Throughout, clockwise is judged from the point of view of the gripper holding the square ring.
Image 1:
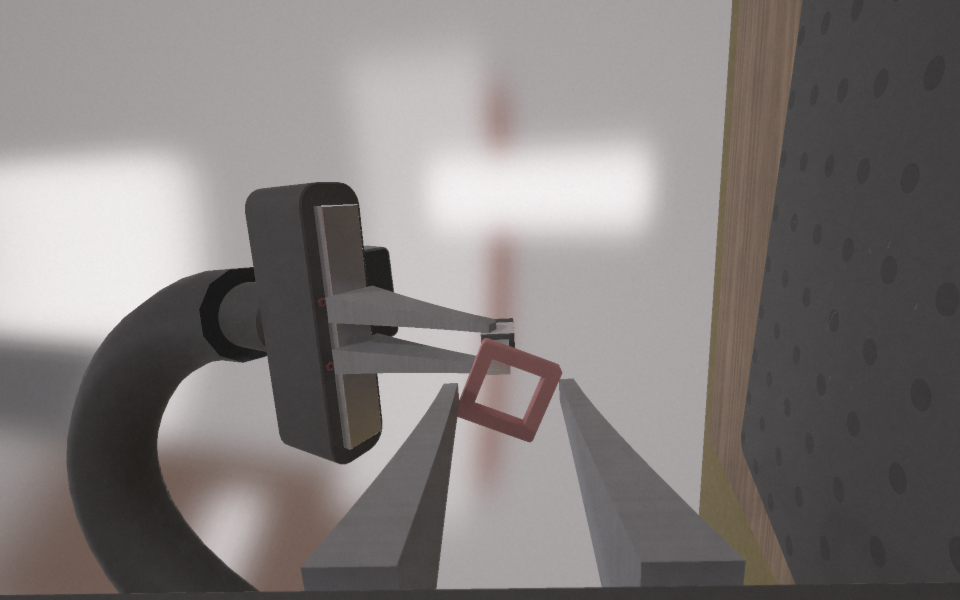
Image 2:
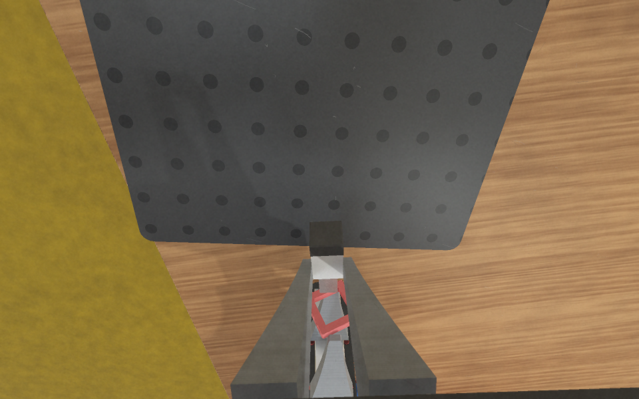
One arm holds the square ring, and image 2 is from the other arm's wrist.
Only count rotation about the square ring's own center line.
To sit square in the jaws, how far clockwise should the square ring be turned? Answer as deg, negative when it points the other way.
-24
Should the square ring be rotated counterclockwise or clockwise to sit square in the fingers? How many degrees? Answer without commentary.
24° counterclockwise
